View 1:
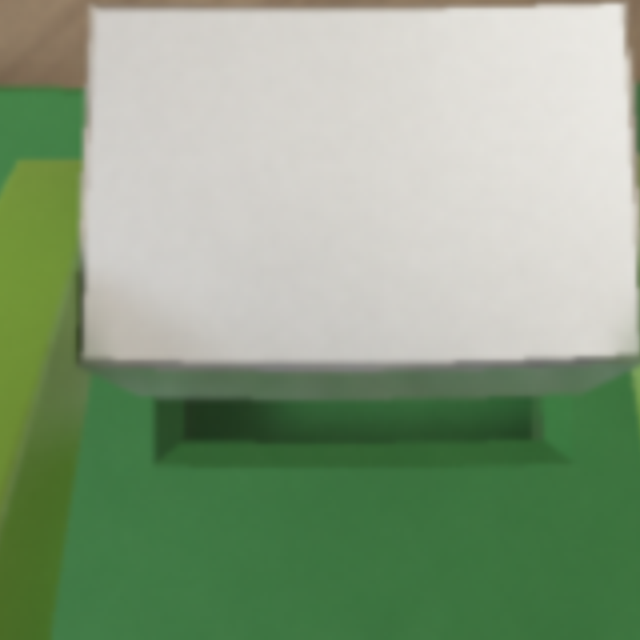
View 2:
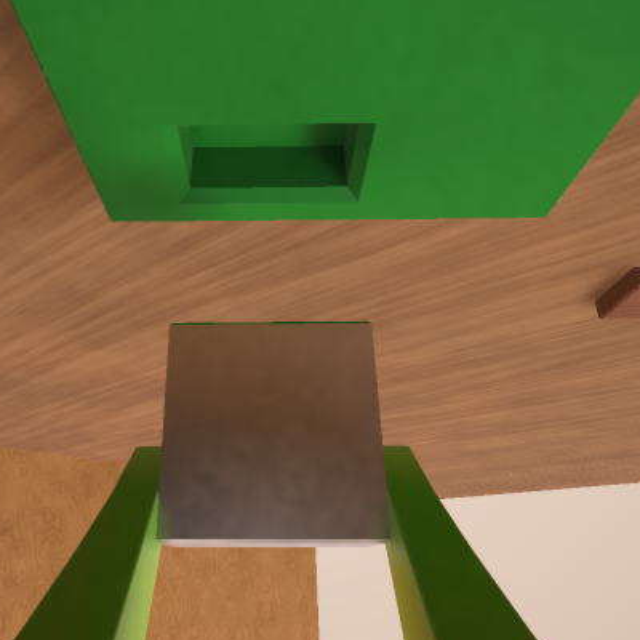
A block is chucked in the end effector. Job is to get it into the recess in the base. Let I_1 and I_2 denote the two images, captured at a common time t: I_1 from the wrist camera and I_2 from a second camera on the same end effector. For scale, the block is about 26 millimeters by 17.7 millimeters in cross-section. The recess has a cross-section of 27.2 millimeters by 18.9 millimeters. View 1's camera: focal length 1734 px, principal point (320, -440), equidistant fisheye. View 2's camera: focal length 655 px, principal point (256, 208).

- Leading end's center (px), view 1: (361, 256)
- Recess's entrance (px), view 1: (362, 320)
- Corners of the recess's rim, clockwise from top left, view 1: (185, 199), (539, 196), (546, 438), (180, 441)
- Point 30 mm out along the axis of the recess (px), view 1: (363, 277)
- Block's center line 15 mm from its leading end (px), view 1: (361, 217)
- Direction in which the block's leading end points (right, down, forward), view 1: [0.03, 0.51, 0.86]
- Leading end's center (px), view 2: (270, 341)
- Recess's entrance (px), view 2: (268, 167)
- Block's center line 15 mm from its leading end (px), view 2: (272, 454)
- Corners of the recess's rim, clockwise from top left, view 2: (175, 133), (360, 131), (348, 196), (189, 198)
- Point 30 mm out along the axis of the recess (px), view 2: (270, 351)
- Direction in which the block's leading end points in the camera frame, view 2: [0.00, -0.88, 0.48]
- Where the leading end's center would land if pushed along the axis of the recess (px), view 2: (268, 172)
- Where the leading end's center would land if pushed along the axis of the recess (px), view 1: (361, 301)
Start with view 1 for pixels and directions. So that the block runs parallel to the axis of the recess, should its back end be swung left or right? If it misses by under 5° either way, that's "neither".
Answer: neither
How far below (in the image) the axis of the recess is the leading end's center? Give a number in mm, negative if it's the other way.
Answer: -2
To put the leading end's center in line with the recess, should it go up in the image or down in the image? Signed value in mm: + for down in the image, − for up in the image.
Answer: +2
